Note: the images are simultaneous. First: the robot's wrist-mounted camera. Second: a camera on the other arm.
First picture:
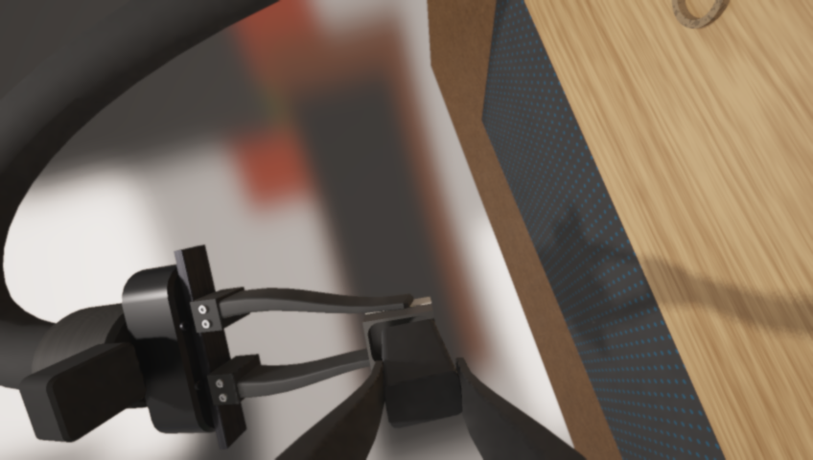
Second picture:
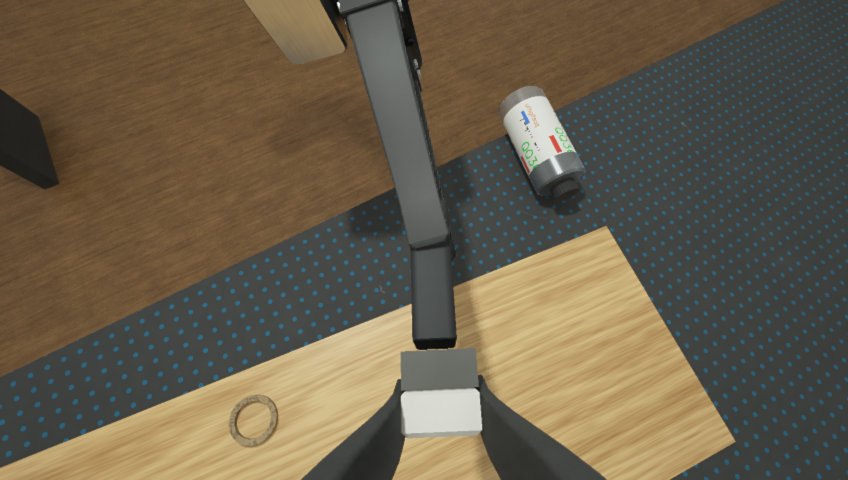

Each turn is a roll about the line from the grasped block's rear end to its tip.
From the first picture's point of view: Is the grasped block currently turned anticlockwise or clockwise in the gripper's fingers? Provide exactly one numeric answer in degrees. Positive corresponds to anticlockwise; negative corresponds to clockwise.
+8

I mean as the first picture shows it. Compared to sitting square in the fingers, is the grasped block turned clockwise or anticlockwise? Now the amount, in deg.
8 degrees anticlockwise

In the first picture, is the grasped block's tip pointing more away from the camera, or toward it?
away
